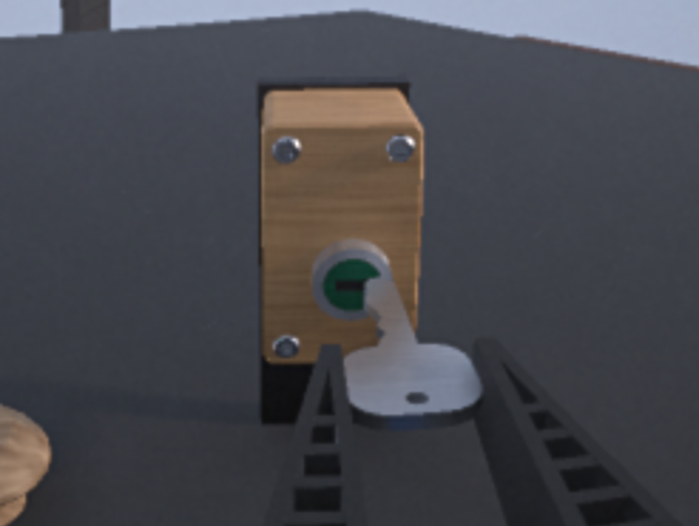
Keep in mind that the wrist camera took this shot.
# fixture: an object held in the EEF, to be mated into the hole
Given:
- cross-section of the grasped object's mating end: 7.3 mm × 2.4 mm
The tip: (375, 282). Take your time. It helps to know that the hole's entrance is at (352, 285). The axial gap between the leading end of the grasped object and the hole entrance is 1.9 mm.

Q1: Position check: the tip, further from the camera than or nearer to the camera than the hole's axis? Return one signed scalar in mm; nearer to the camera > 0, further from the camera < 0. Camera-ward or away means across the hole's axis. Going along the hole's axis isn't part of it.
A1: 0
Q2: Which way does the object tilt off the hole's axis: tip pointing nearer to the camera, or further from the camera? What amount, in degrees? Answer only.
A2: 0°
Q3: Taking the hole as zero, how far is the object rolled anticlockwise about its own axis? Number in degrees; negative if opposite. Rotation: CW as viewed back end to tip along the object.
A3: 0
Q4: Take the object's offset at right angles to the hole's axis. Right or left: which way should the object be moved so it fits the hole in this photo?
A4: left
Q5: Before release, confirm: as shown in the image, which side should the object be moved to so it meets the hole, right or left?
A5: Left
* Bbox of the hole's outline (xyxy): [334, 279, 370, 291]
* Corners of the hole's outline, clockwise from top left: (335, 279), (370, 279), (370, 290), (334, 291)
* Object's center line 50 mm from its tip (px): (415, 404)
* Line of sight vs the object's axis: 27°
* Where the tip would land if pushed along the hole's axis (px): (375, 279)
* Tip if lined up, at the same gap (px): (353, 288)
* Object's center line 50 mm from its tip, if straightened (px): (404, 404)
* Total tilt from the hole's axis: 2°
